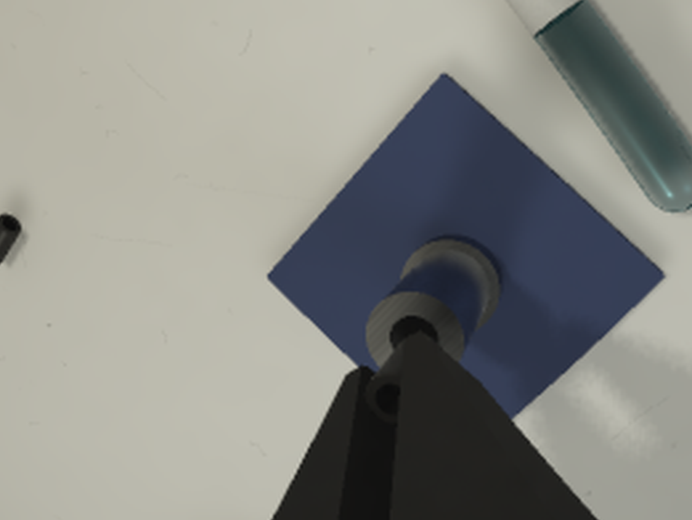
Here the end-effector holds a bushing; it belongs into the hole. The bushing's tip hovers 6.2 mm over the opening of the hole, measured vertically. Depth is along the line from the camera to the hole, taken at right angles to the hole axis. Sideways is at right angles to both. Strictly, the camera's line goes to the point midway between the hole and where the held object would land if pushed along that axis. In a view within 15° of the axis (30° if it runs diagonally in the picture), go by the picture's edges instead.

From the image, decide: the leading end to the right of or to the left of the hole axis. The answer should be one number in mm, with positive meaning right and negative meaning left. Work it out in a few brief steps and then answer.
Leading end at [420, 358], hole at [414, 339]
Gap along the axis ≈ 6.2 mm
Pushed straight in, it lands at [429, 344]
Its miss has a component of 15.6 px right
Scale that way ≈ 6.05 px/mm
Offset = 15.6 / 6.05 = 2.6 mm
So: 2.6
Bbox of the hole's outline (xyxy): [389, 315, 438, 362]
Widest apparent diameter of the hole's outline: 50 px
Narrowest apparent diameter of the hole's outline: 45 px
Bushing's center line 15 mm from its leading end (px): [392, 399]
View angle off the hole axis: 26°
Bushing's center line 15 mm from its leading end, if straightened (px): [394, 399]
